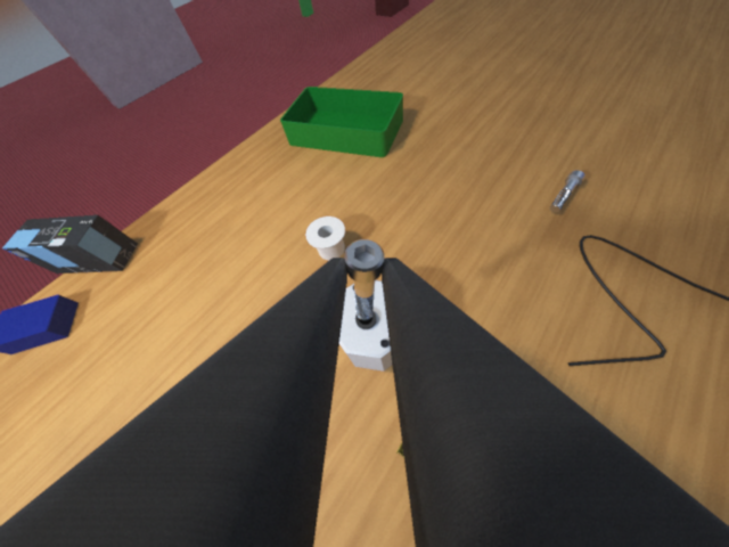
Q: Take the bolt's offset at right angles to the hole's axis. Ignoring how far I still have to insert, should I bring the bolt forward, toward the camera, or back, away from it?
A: I should bring it back.
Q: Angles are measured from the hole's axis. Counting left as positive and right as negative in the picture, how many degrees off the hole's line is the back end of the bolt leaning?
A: -6°
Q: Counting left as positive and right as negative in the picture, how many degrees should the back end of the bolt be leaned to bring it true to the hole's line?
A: 6°
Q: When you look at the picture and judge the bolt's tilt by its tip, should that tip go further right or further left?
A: The tip should go further right.
